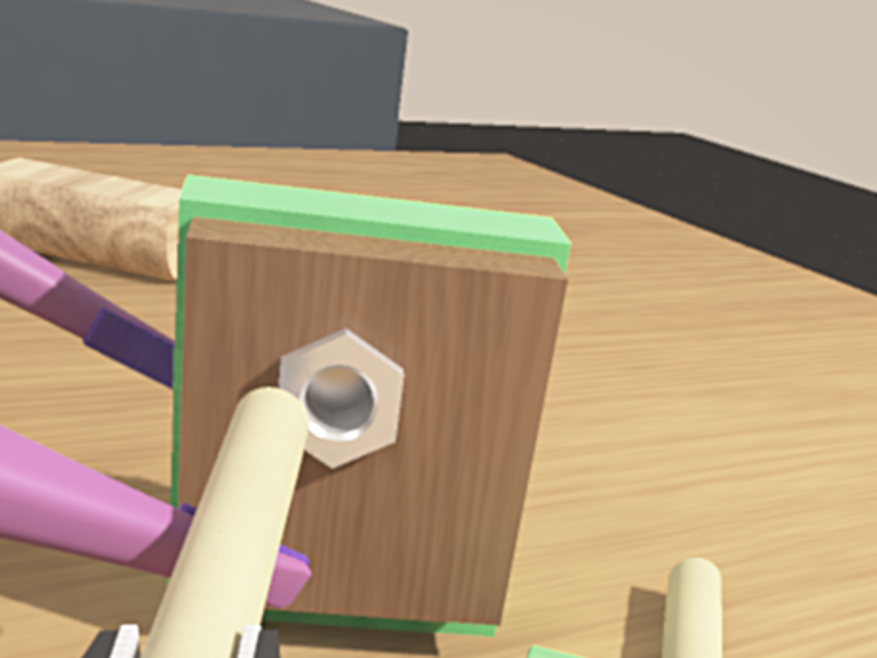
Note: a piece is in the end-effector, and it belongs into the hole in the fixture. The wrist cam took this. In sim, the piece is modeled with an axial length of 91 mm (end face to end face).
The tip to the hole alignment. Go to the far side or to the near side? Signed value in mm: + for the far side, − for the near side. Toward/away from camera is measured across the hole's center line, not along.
+2.6

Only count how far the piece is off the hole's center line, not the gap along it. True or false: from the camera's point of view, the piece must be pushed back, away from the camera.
True

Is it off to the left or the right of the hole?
left

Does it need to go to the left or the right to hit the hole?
right

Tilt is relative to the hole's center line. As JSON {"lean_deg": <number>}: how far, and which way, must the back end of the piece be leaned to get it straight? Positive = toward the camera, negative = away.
{"lean_deg": 3}

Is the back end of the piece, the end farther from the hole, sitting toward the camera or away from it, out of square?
Away from it

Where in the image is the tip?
[271, 423]

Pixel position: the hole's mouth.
[339, 403]

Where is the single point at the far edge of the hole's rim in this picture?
[338, 436]

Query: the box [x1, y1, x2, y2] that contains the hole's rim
[304, 369, 374, 436]

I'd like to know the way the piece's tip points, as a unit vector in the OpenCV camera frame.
[0.04, -0.57, 0.82]

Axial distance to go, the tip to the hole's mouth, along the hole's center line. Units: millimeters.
16.9 mm

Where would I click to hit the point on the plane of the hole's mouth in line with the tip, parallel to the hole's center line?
[273, 389]

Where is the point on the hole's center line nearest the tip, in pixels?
[341, 437]

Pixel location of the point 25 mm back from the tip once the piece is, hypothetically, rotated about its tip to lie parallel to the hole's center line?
[267, 481]
